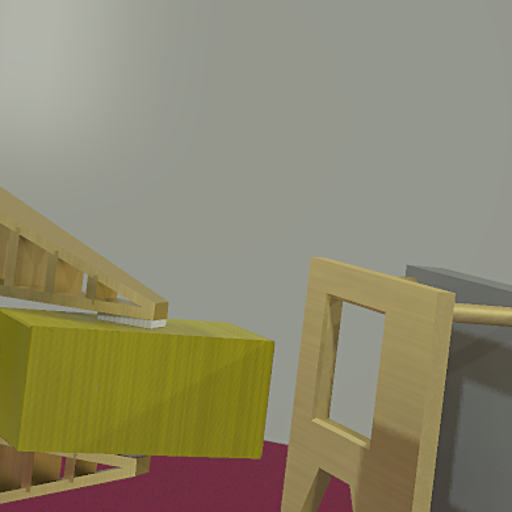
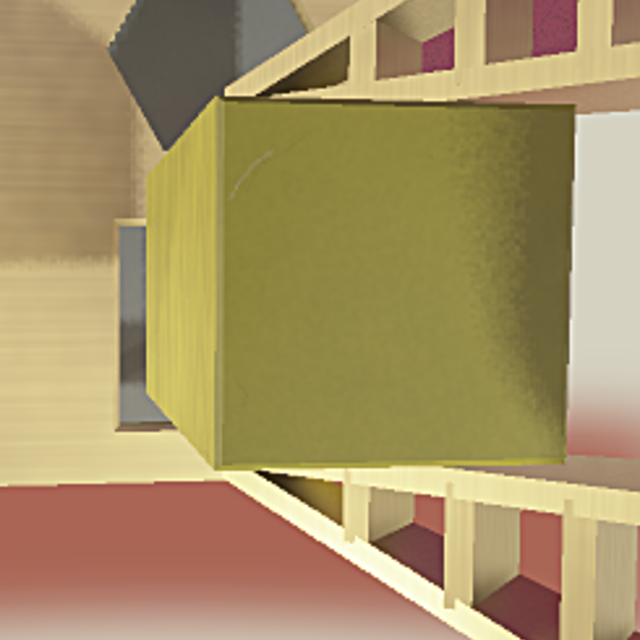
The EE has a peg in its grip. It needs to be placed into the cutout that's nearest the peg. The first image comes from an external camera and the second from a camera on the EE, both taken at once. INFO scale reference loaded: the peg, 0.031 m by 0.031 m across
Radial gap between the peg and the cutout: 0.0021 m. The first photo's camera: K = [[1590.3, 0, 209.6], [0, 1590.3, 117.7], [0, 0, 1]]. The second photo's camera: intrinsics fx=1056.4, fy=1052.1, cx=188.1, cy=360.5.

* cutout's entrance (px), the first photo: x=347, y=368
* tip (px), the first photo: x=245, y=388
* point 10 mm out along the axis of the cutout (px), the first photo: x=314, y=366
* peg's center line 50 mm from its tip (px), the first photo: x=70, y=379
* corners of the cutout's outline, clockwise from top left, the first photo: x=327, y=296, x=383, y=315, x=368, y=445, x=313, y=417
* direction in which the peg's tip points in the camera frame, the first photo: [0.91, 0.11, 0.39]
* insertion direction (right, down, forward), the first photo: [0.93, 0.11, 0.36]
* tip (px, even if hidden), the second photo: x=250, y=285
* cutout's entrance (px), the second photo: x=219, y=325
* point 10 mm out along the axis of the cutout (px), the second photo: x=230, y=328
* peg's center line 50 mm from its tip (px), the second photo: x=343, y=286
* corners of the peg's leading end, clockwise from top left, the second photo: x=149, y=182, x=350, y=185, x=348, y=385, x=149, y=387
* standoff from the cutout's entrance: 30.4 mm
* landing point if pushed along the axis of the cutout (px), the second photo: x=213, y=285
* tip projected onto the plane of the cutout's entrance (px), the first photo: x=345, y=394
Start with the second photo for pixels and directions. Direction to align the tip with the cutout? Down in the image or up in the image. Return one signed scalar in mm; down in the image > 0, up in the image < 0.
7.1
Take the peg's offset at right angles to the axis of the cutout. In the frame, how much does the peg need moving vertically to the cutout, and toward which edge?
7.1 mm, toward the bottom edge
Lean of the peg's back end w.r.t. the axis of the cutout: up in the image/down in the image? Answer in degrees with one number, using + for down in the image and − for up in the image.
0
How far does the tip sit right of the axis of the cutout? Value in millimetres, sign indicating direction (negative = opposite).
-1.0
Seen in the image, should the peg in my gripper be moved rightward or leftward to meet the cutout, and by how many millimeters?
Rightward, 1.0 mm
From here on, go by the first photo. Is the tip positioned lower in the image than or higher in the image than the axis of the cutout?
lower
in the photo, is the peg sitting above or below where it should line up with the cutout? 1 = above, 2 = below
2
